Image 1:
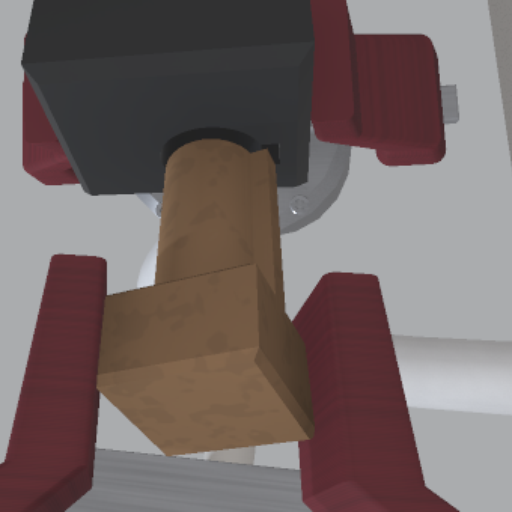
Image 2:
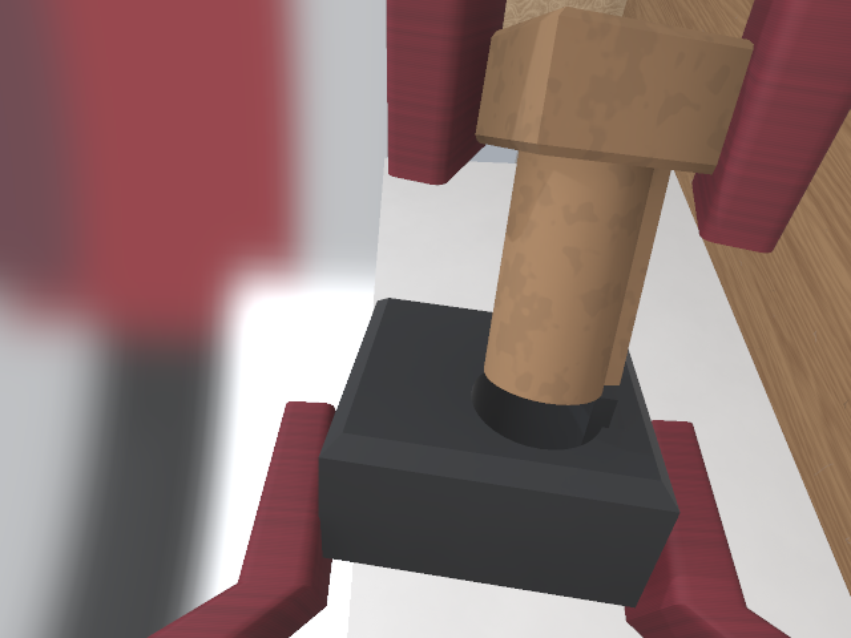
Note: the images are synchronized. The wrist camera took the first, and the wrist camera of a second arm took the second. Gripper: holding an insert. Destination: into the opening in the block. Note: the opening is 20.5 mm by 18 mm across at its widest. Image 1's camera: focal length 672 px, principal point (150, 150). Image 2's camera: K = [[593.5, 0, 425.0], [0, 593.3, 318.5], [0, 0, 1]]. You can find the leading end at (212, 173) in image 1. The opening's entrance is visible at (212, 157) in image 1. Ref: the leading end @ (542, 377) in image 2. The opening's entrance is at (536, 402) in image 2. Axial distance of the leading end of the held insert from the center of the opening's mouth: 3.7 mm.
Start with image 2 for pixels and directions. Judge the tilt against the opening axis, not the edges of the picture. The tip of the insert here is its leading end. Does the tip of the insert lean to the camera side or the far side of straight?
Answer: It leans to the camera side, by 13°.

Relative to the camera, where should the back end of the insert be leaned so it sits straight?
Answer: Toward the camera

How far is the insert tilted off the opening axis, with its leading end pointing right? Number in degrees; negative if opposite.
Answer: +3

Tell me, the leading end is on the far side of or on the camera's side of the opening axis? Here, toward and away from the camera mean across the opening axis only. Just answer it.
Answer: Far side

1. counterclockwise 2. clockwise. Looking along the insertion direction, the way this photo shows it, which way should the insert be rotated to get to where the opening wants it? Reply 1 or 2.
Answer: 2

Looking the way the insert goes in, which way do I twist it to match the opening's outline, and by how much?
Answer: Clockwise, 18°
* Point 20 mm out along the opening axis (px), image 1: (212, 265)
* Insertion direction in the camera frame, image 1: [0.05, -0.83, 0.55]
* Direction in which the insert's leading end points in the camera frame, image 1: [0.09, -0.68, 0.73]
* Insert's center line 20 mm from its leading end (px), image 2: (571, 229)
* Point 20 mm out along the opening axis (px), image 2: (569, 271)
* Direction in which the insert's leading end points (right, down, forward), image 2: [-0.12, 0.94, 0.31]
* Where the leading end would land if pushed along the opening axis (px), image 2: (537, 399)
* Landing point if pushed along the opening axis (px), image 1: (212, 155)

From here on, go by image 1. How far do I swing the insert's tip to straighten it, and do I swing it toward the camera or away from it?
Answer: 14°, toward the camera
